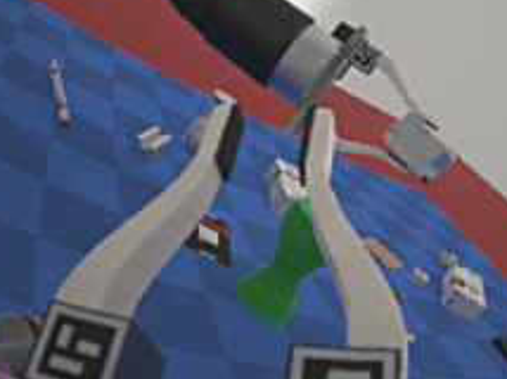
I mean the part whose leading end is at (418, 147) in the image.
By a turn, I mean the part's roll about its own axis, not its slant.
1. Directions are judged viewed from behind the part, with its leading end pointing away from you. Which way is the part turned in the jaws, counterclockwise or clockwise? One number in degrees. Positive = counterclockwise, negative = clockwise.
+13
